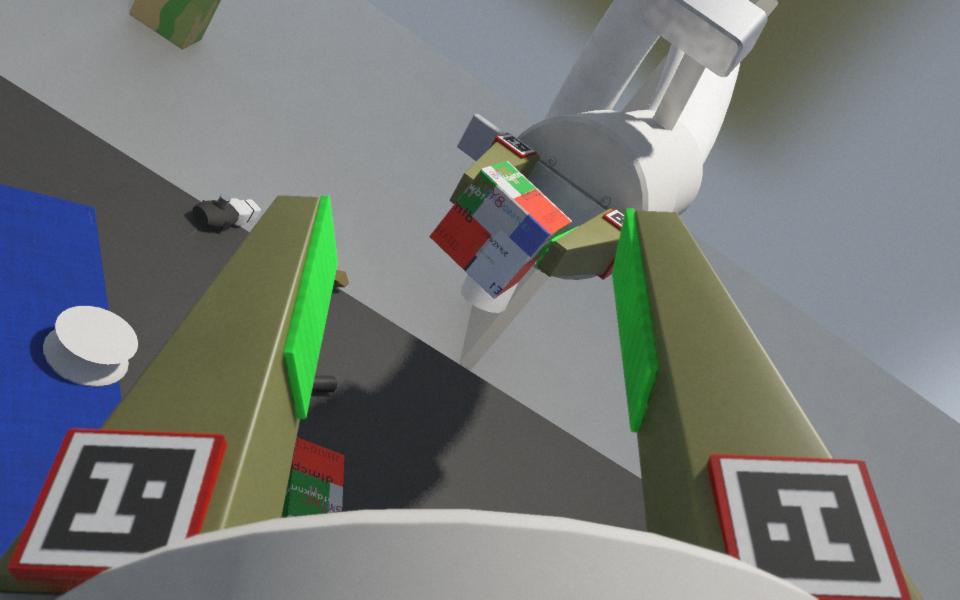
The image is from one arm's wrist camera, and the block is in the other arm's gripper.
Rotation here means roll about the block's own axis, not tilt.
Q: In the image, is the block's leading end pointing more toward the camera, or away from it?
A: Toward

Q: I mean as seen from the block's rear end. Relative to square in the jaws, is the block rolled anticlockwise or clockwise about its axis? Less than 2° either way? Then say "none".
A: Anticlockwise
